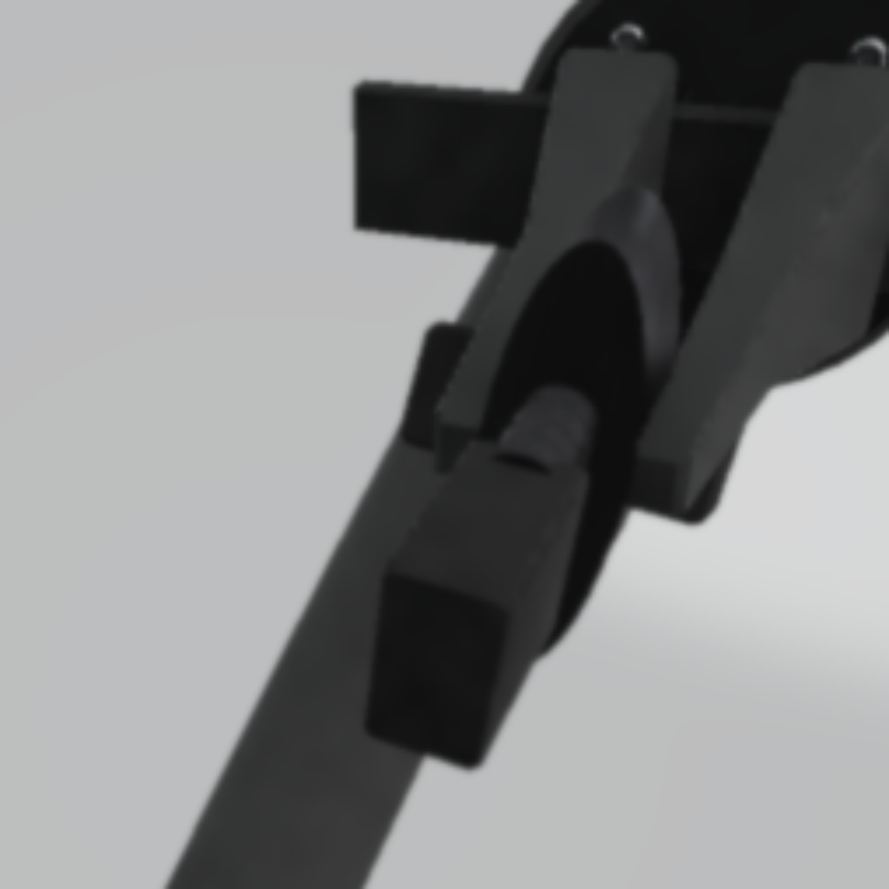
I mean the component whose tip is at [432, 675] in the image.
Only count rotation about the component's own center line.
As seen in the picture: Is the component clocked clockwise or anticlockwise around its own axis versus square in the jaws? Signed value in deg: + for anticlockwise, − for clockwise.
-6
